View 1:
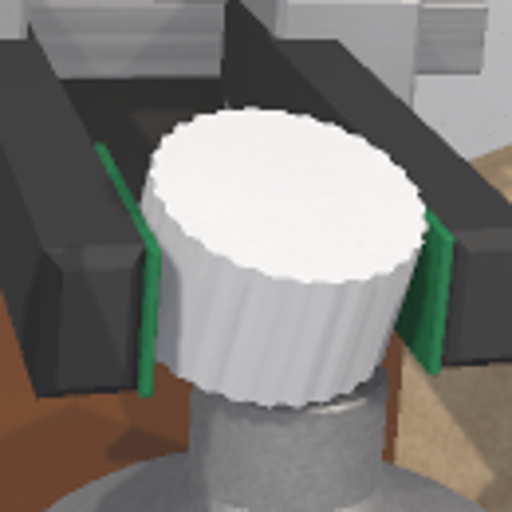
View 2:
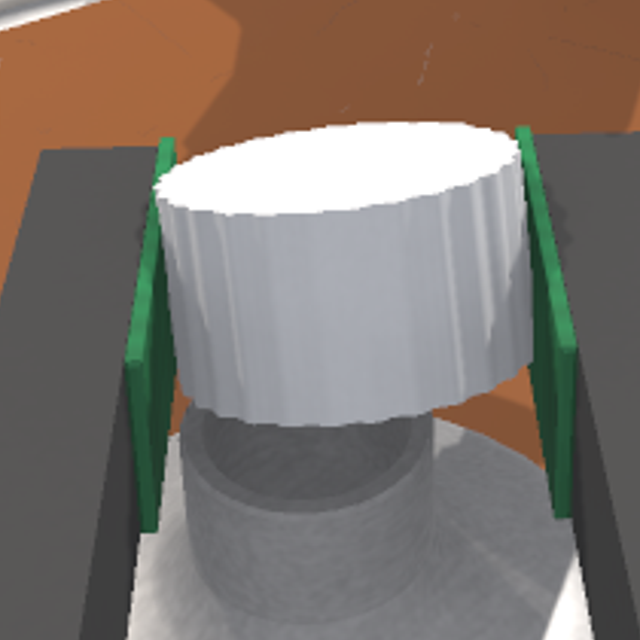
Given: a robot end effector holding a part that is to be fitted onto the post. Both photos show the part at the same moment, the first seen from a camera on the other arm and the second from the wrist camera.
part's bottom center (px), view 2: (358, 357)
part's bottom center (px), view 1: (255, 310)
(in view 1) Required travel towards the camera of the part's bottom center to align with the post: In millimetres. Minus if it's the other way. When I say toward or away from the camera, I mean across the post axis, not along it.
-1.1
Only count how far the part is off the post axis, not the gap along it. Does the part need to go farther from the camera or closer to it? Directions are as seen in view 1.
Farther from the camera, by 1.1 mm.
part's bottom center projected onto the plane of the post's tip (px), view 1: (251, 371)
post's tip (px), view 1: (291, 369)
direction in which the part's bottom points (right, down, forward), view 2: [0.10, 0.98, 0.16]
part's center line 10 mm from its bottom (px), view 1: (281, 224)
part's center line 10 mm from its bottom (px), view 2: (343, 218)
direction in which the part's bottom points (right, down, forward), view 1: [-0.27, 0.84, 0.47]
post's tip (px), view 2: (306, 424)
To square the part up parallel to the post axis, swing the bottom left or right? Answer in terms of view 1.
right
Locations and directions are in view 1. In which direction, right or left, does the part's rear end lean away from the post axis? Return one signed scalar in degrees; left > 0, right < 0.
-10
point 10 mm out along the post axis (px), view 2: (301, 312)
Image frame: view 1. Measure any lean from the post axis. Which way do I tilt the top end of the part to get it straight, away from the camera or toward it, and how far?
Away from the camera, 18 degrees
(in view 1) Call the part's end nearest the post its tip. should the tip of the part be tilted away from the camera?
no
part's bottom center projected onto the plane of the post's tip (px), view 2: (360, 423)
